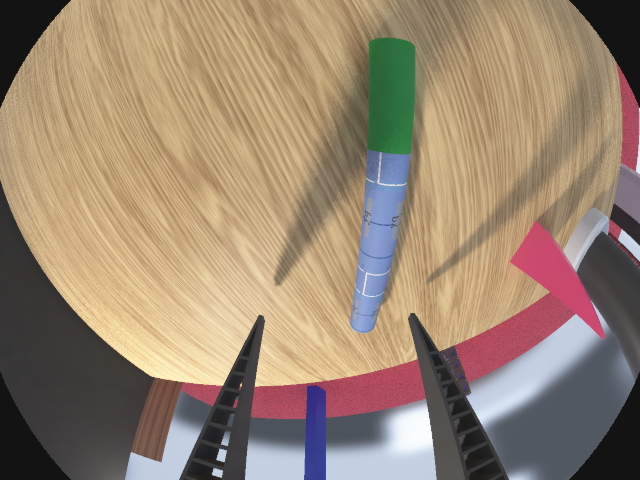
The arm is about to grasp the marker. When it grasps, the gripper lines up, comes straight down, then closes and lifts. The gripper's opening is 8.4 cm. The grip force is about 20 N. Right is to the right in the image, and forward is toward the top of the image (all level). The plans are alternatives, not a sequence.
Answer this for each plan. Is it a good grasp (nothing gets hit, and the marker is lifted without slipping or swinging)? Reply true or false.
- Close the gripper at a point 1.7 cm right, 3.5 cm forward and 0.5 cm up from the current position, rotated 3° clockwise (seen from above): false
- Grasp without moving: false
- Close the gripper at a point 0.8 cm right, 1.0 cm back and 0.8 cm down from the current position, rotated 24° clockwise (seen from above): false
